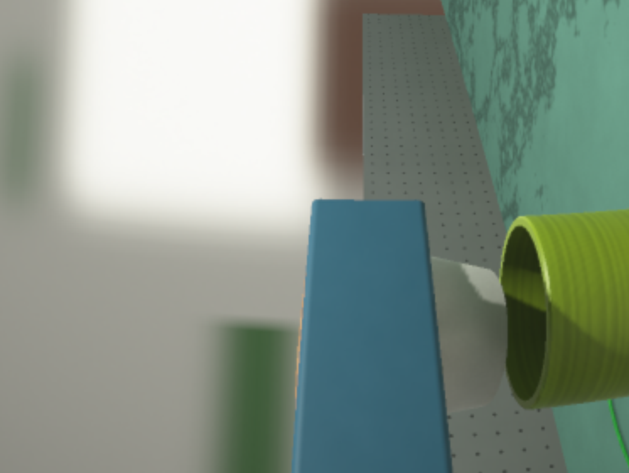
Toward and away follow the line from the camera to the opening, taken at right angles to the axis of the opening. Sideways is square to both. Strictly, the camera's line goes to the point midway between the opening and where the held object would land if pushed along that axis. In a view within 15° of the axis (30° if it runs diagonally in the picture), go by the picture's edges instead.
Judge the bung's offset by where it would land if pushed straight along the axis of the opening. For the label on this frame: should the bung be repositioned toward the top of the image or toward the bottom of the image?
Top
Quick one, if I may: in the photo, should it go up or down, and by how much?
Up, 4.1 mm
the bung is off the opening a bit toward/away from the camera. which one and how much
away, 5.6 mm
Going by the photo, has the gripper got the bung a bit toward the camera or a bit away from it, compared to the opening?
A bit away from the camera, 5.6 mm.
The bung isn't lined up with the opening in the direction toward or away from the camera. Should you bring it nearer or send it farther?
Nearer
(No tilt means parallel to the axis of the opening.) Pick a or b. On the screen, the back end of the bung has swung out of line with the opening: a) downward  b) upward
b
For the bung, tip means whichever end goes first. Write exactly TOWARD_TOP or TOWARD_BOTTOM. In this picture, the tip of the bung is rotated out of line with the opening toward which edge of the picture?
TOWARD_BOTTOM
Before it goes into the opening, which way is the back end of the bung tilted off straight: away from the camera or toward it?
The back end is tilted 7° toward the camera.
